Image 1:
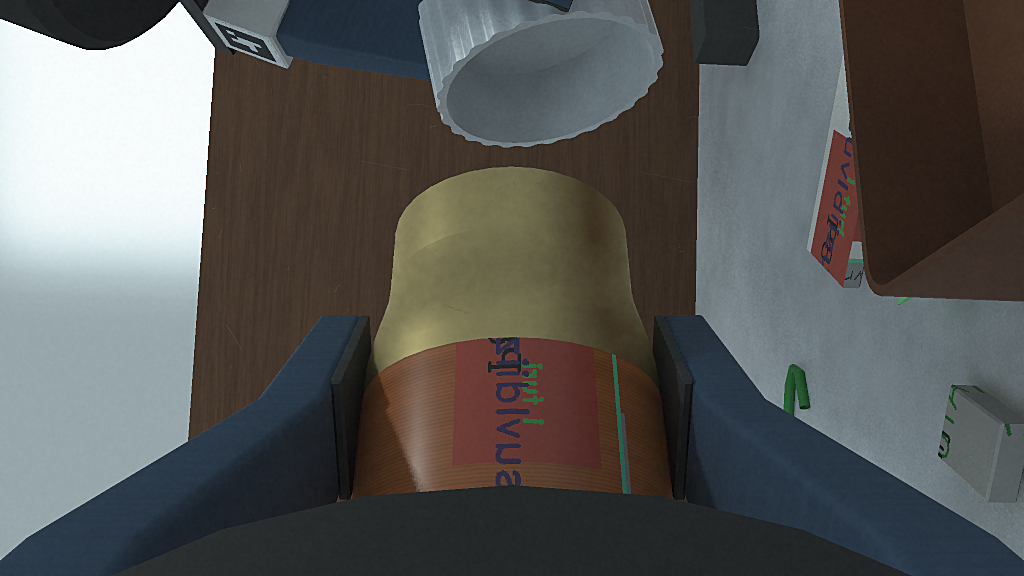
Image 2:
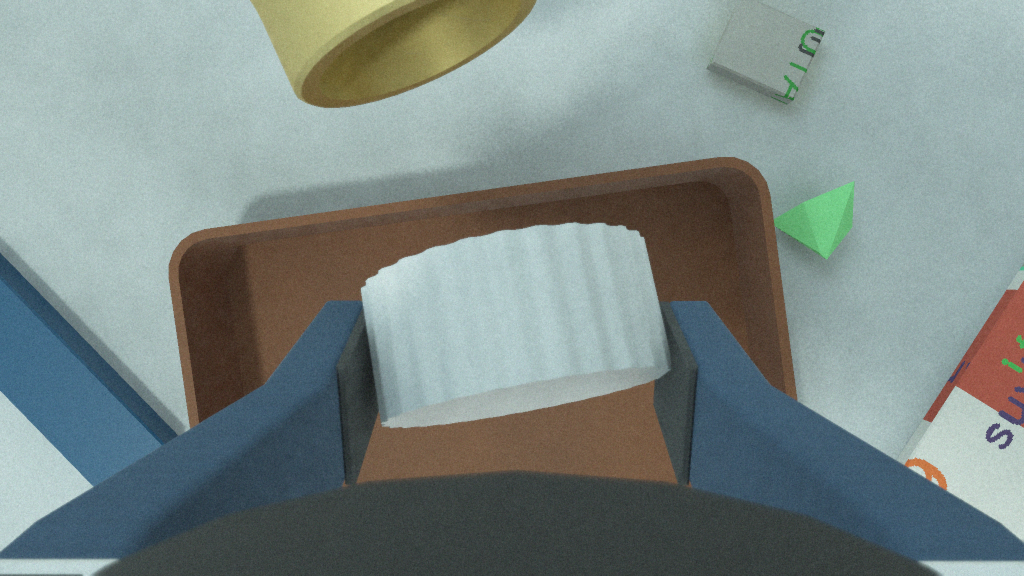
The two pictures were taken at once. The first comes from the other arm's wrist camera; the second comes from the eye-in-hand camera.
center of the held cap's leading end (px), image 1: (550, 87)
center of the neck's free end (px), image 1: (510, 240)
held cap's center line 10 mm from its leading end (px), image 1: (538, 41)
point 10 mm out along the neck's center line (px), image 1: (510, 193)
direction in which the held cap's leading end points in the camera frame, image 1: [0.21, 0.92, -0.33]
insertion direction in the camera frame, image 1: [0.01, 0.83, -0.56]
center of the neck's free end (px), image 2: (421, 48)
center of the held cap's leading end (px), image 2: (503, 271)
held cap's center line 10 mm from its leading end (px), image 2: (516, 336)
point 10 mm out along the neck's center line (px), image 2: (450, 112)
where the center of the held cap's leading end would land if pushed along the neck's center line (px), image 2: (411, 69)
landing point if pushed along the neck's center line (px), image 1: (556, 230)
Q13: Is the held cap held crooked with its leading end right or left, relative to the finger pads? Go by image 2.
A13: left
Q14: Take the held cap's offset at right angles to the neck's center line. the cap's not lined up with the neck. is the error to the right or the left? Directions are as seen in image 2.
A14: to the left
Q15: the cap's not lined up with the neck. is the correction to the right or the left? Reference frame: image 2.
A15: to the right
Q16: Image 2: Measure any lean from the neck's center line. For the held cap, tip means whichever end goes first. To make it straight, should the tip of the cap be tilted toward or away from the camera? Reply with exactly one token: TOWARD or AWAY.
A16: TOWARD
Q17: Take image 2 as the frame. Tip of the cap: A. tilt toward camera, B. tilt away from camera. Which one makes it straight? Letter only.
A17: A
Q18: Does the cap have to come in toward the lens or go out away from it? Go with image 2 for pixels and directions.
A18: in
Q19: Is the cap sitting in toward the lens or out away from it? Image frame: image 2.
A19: out
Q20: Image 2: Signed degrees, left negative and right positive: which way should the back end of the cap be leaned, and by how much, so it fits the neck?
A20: +13°
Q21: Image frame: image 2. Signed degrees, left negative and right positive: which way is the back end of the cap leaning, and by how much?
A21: -13°
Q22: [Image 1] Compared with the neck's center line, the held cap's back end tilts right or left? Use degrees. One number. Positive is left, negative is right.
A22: 11
